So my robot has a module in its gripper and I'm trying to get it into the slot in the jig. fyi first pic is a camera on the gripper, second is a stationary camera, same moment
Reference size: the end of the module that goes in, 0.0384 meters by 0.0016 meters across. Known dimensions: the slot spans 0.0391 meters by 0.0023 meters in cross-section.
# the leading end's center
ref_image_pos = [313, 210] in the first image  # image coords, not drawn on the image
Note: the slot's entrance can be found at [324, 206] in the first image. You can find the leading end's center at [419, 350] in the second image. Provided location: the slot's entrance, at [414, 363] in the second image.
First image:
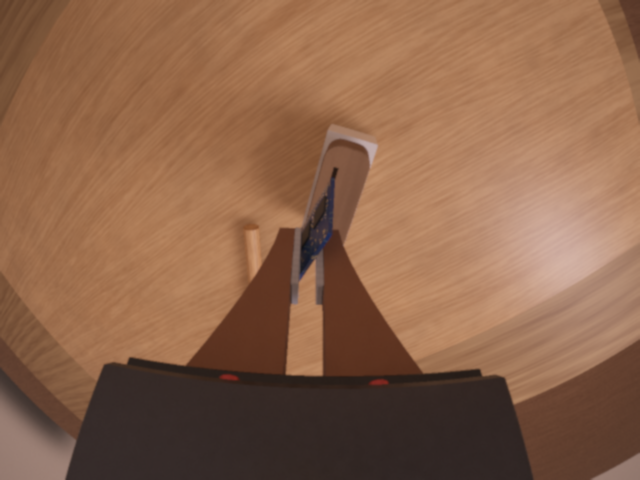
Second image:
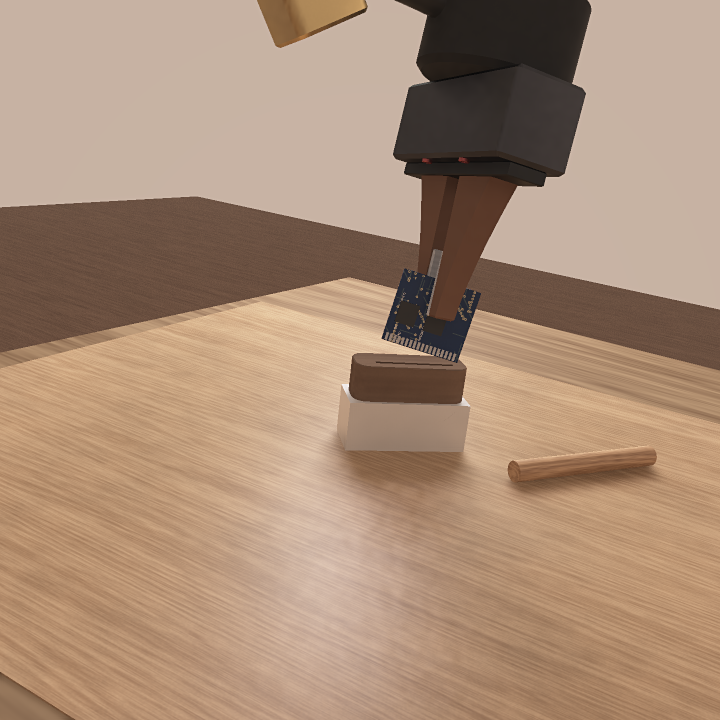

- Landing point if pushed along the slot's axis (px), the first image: [315, 203]
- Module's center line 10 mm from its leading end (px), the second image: [425, 331]
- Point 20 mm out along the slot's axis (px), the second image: [420, 324]
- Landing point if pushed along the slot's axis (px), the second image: [417, 366]

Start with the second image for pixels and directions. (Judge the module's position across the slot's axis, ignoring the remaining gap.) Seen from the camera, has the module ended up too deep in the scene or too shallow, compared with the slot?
Too shallow

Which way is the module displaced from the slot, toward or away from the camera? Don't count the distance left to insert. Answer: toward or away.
toward
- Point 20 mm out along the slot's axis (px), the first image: [320, 224]
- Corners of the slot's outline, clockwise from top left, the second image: [375, 361], [452, 364], [453, 366], [376, 363]

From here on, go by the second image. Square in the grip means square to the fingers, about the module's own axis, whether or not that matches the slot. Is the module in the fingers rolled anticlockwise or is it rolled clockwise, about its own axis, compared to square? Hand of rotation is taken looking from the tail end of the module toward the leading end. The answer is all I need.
Clockwise
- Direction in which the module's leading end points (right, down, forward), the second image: [-0.31, 0.94, 0.16]

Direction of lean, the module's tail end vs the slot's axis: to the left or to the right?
Right

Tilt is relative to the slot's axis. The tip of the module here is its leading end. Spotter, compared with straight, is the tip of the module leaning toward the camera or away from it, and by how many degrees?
Toward the camera, 10°

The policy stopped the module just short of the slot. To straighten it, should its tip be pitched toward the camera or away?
Its tip should be pitched away from the camera.

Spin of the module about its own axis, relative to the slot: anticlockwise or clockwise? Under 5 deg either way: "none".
Clockwise

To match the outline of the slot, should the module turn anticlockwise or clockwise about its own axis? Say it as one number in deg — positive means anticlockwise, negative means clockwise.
12
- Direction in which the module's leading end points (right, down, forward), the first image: [0.08, -0.66, 0.74]
